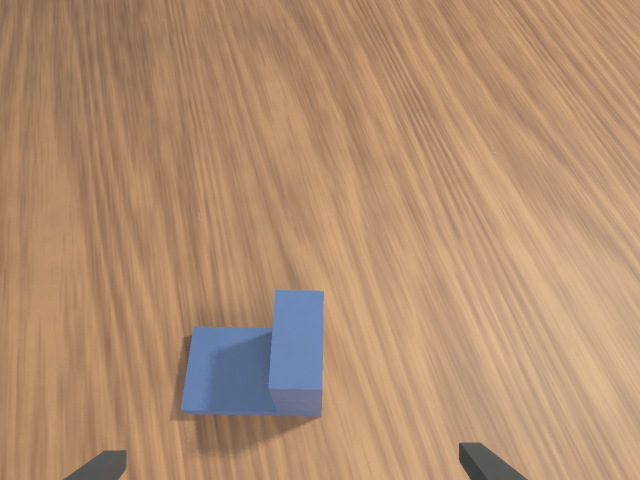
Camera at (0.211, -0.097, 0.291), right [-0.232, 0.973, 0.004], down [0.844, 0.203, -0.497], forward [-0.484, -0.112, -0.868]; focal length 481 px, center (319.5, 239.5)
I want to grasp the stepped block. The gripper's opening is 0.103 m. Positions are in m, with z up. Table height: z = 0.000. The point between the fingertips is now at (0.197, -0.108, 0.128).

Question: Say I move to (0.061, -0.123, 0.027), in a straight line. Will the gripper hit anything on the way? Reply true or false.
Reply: false
